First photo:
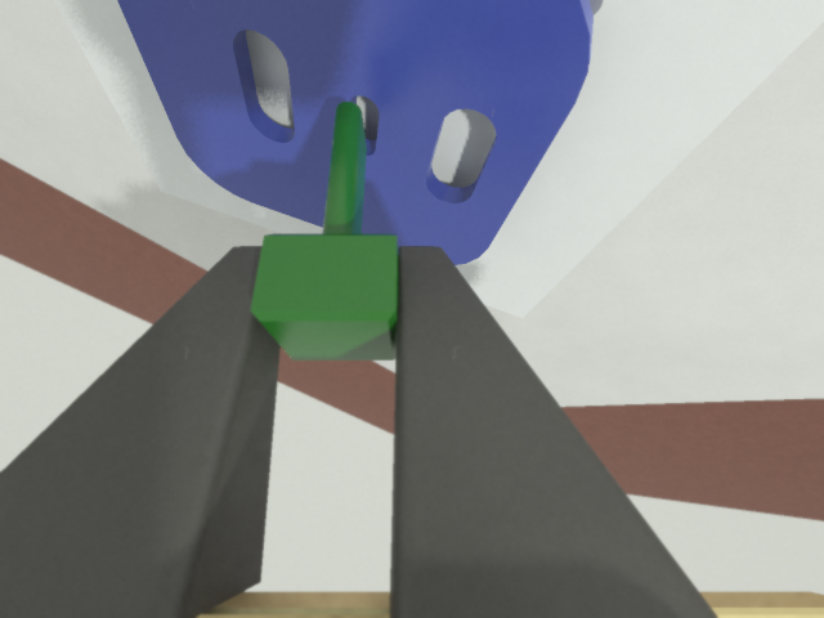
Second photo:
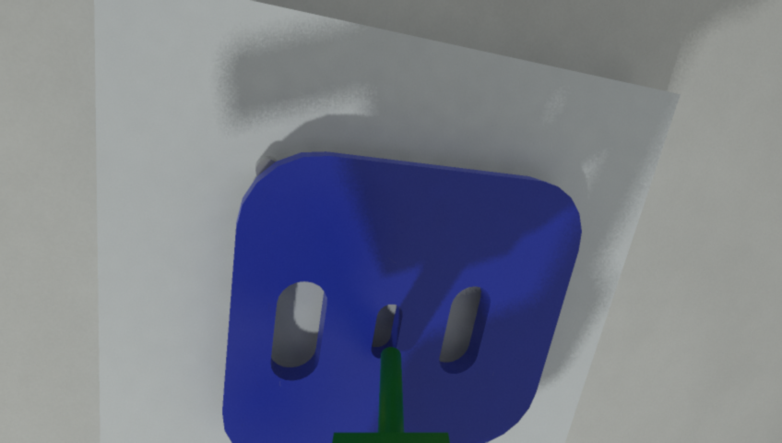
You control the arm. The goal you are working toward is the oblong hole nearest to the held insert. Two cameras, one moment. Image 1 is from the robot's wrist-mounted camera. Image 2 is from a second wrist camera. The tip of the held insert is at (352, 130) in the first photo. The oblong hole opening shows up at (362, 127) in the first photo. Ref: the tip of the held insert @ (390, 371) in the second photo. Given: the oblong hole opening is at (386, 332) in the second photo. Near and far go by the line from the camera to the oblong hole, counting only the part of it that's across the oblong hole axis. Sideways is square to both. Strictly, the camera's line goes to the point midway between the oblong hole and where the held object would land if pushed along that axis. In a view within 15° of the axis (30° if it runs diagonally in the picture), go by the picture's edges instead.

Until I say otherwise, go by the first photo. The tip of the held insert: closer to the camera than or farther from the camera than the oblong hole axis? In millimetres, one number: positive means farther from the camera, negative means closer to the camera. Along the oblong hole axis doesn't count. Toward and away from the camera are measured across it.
-5.4

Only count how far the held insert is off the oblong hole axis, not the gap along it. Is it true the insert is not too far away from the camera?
Yes

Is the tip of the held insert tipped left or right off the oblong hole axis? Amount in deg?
Left, 16.1°

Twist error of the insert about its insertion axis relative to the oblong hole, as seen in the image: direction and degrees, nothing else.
counterclockwise 9.5°

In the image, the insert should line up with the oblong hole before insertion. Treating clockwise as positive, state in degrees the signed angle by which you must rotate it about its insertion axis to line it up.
+9.5°
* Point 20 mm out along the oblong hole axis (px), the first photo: (326, 198)
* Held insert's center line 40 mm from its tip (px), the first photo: (335, 328)
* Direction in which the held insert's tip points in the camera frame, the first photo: [0.00, -0.91, 0.42]
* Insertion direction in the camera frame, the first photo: [0.29, -0.85, 0.45]
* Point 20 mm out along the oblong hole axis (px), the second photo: (414, 385)
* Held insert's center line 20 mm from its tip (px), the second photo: (390, 435)
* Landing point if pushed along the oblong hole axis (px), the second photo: (382, 352)
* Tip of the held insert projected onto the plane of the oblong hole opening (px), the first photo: (365, 105)

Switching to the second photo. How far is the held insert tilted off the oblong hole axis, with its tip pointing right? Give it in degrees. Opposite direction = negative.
14.2

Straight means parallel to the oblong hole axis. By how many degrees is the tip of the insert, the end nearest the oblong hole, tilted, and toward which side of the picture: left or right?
14.2° to the right
